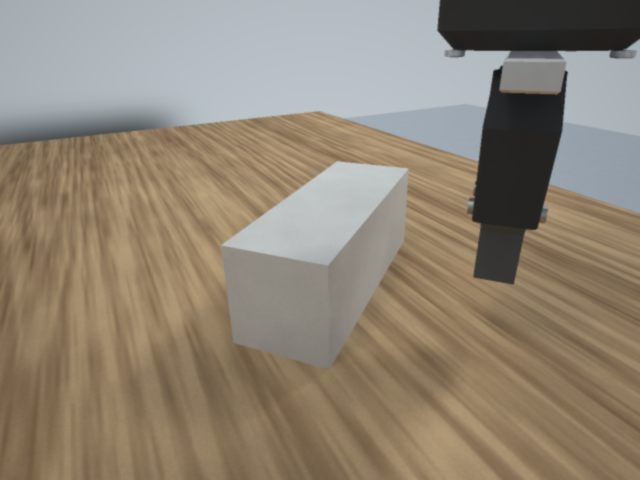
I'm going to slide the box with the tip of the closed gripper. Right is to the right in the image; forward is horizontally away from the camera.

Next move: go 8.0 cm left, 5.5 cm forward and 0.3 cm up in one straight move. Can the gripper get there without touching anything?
No
